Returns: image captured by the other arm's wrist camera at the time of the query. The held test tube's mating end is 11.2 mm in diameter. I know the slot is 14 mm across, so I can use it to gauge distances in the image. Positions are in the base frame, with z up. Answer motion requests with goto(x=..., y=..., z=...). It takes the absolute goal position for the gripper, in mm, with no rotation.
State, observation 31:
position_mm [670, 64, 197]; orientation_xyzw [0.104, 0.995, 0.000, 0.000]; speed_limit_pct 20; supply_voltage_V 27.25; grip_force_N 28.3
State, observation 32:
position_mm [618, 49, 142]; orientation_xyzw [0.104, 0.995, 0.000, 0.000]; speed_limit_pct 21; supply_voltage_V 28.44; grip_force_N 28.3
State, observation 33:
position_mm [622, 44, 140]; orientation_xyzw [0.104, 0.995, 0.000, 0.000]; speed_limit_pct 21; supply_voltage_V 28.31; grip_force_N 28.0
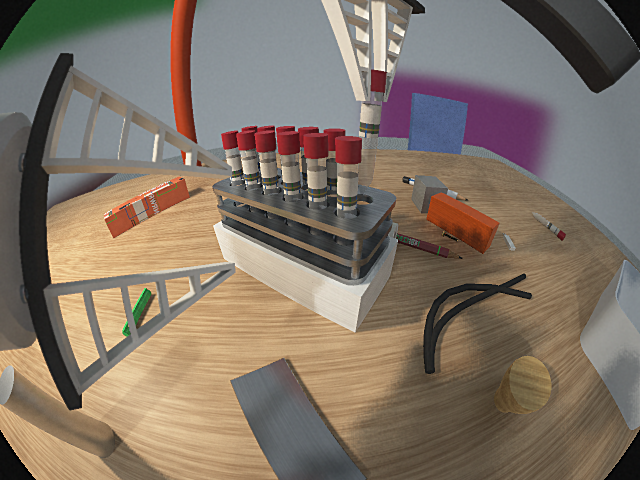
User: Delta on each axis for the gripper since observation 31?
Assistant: [-48, -20, -57]
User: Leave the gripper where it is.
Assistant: goto(x=622, y=44, z=140)
